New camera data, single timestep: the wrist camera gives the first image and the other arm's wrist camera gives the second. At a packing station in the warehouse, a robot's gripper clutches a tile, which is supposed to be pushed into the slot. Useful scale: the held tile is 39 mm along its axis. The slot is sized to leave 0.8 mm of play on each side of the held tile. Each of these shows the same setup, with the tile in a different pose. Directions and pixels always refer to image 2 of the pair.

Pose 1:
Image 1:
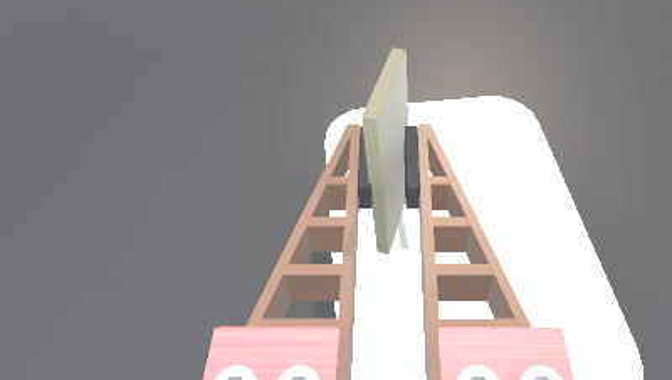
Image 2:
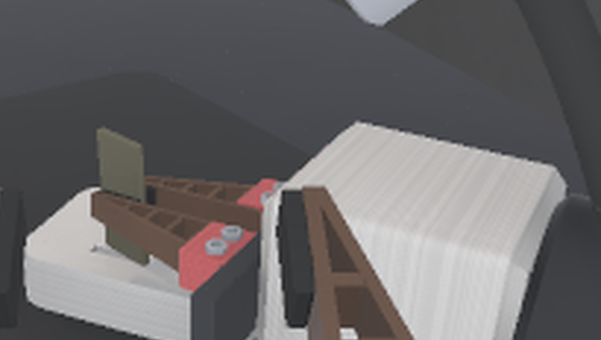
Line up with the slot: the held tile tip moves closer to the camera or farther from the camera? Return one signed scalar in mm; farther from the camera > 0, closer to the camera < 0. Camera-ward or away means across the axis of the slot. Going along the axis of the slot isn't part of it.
1.1
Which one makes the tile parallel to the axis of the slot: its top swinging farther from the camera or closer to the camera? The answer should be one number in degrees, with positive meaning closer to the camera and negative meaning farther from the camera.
-1
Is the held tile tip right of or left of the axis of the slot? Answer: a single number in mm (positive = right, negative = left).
2.2
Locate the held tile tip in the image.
(127, 254)
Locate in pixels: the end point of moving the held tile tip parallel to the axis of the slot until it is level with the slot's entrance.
(127, 255)
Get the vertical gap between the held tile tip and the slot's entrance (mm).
0.3

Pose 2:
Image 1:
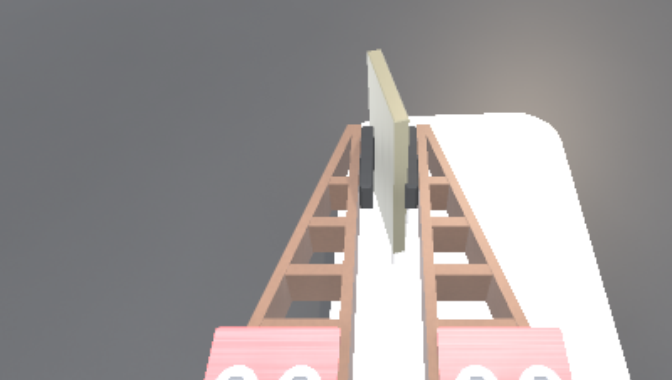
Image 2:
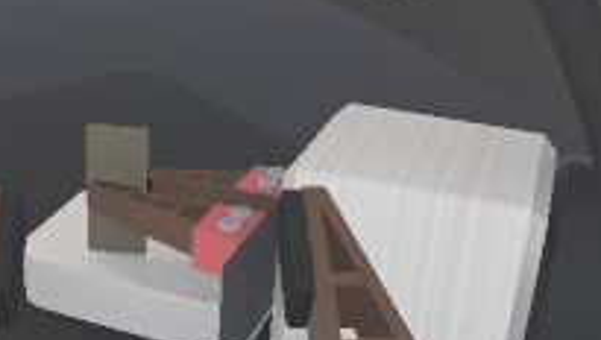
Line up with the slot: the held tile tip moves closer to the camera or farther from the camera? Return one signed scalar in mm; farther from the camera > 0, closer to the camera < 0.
2.3
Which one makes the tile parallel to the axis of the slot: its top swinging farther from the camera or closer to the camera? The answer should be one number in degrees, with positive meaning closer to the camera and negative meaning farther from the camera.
3
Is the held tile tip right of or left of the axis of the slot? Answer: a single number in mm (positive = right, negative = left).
-0.9
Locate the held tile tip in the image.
(117, 250)
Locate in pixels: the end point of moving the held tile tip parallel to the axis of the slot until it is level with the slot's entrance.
(117, 258)
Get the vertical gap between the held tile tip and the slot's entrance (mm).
2.6

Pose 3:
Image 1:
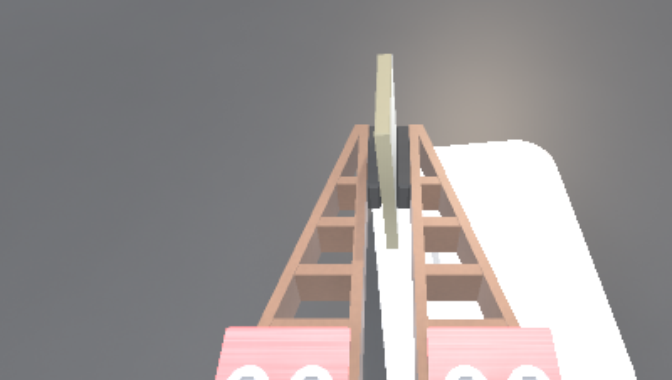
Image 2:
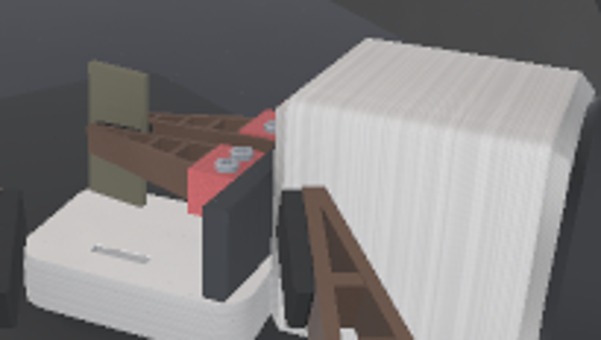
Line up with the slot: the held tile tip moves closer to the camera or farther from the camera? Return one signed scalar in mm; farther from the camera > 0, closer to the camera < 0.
10.5
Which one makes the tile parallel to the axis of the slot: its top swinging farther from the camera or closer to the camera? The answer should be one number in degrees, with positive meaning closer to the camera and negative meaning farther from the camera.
-3
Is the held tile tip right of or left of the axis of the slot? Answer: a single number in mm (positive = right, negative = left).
-0.3
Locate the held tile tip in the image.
(117, 197)
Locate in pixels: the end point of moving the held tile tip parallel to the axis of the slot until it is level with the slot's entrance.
(119, 272)
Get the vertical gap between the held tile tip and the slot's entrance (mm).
24.6

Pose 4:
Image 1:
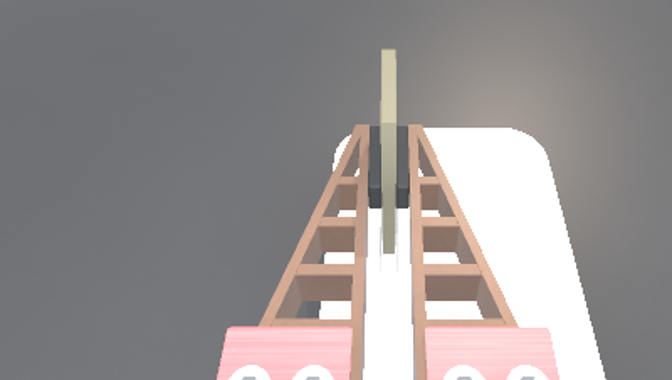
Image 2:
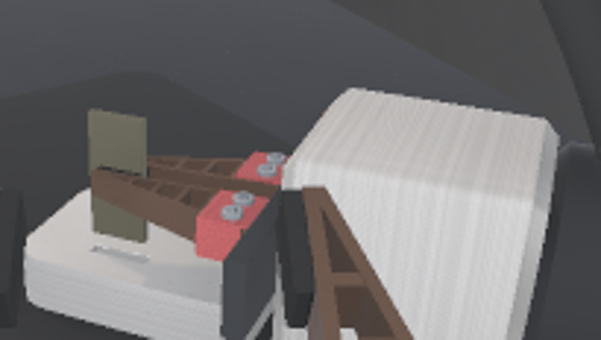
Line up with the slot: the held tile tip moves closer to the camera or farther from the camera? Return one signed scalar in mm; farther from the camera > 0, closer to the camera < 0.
0.0
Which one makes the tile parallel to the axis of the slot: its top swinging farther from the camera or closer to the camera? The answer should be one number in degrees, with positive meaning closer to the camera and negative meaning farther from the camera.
0
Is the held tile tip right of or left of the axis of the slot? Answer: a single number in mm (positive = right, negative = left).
0.0
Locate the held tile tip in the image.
(119, 236)
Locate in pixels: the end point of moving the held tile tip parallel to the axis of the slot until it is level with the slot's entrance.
(120, 254)
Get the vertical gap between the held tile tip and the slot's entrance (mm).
6.2

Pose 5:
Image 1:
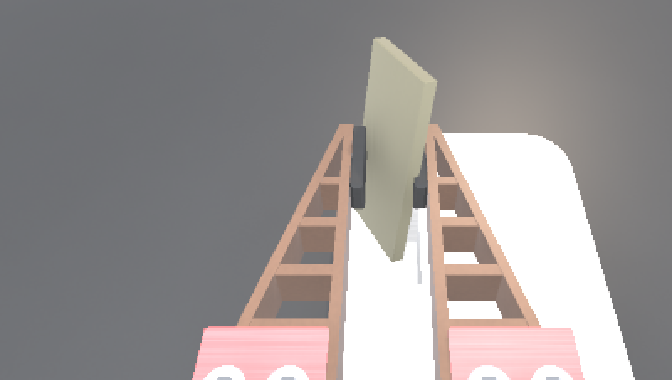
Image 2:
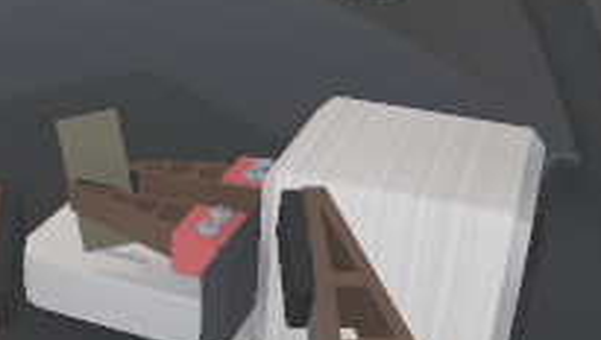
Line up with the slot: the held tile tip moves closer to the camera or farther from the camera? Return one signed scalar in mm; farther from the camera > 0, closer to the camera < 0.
7.2
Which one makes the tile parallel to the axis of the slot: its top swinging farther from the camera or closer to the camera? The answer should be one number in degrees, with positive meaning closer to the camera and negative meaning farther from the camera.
14
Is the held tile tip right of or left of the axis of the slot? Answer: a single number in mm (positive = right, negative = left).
-1.9
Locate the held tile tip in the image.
(113, 246)
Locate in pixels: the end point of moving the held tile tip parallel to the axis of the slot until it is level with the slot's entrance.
(114, 266)
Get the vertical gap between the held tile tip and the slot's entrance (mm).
7.1

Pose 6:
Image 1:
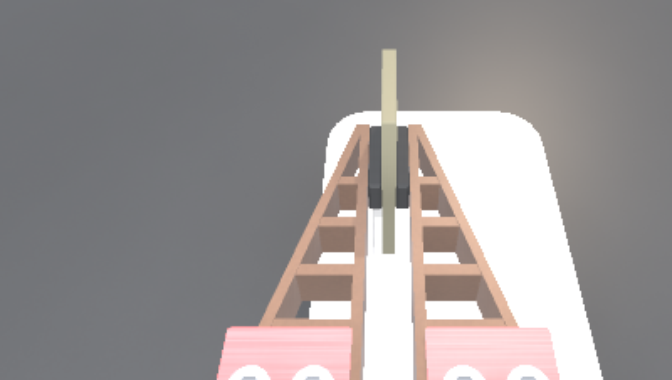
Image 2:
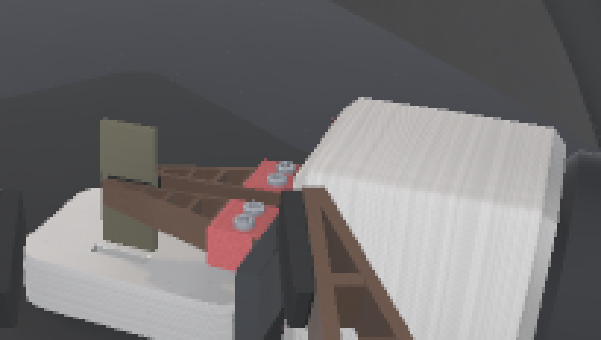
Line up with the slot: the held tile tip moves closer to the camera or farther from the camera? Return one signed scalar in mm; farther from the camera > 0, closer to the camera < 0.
-0.2
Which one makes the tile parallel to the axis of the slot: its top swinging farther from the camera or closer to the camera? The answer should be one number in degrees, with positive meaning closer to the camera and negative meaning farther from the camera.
0
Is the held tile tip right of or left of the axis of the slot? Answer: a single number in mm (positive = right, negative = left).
3.0
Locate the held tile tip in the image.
(129, 245)
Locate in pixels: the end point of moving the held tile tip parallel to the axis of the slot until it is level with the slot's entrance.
(130, 253)
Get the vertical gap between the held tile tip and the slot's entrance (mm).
3.0
